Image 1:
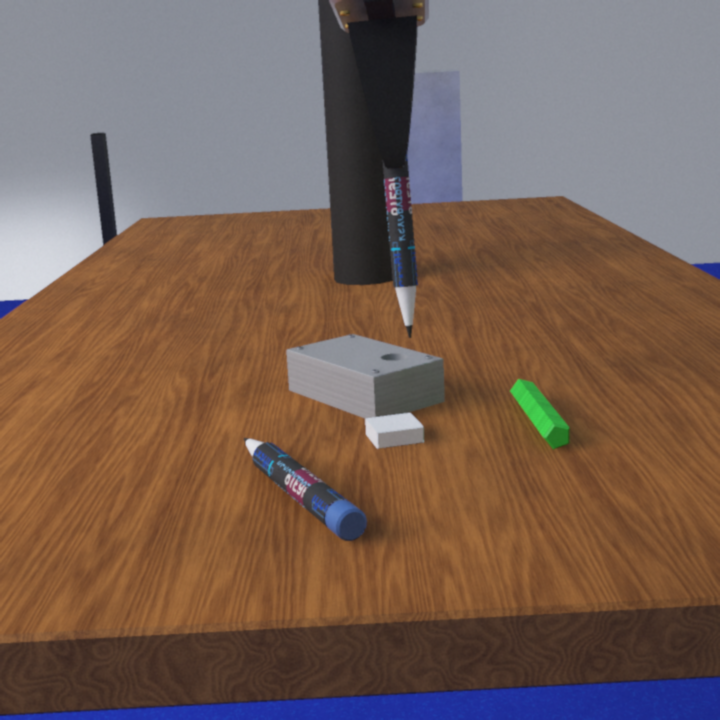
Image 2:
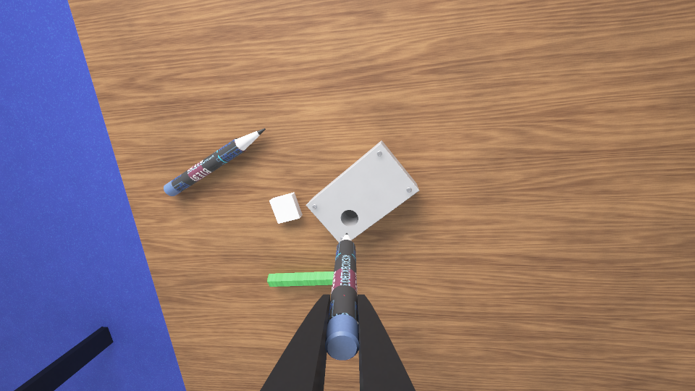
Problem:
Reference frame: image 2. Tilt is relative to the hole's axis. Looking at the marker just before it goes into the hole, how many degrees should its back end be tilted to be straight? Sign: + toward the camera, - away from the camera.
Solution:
-5°
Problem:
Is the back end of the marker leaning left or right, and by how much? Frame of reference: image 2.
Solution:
Right, 6°
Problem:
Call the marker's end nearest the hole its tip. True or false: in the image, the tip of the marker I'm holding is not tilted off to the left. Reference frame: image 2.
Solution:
False
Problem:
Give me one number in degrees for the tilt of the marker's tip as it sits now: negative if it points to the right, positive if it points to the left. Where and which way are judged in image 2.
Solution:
+6°
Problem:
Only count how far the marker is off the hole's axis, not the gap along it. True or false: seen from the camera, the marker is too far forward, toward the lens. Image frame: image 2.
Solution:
False
